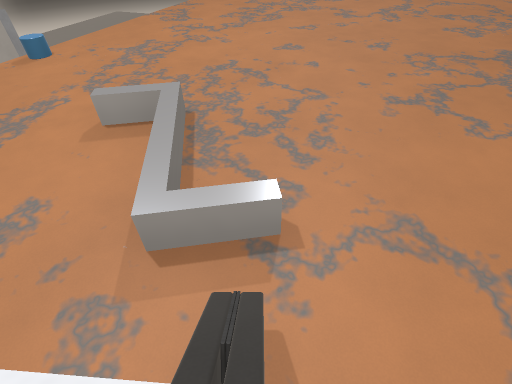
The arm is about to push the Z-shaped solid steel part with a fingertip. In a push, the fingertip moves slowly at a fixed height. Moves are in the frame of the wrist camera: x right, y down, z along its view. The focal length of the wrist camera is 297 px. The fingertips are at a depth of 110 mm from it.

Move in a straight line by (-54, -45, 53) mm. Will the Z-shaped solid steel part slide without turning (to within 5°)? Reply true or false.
false
